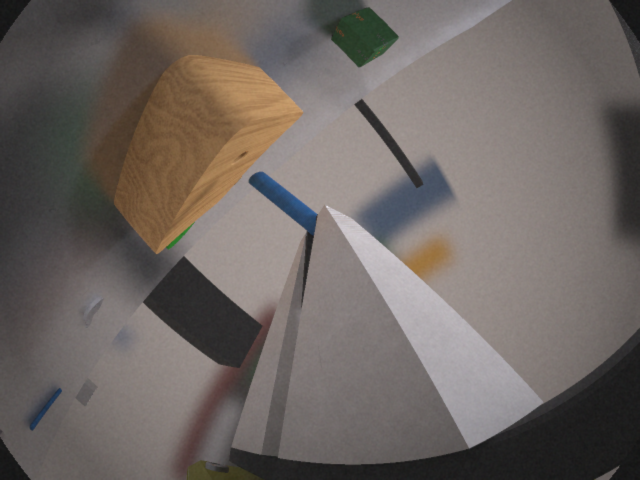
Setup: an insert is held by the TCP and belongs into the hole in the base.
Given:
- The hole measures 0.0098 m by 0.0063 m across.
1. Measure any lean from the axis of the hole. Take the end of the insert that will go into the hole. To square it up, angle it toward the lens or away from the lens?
Toward the lens

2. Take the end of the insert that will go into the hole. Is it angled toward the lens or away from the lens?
Away from the lens
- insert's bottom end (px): [255, 177]
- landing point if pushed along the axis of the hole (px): [239, 159]

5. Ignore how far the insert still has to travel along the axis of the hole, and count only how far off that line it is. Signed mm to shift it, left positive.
-1 mm
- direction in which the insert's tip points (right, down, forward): [-0.77, -0.63, 0.10]
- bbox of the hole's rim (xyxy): [232, 151, 247, 164]
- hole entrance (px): [240, 157]
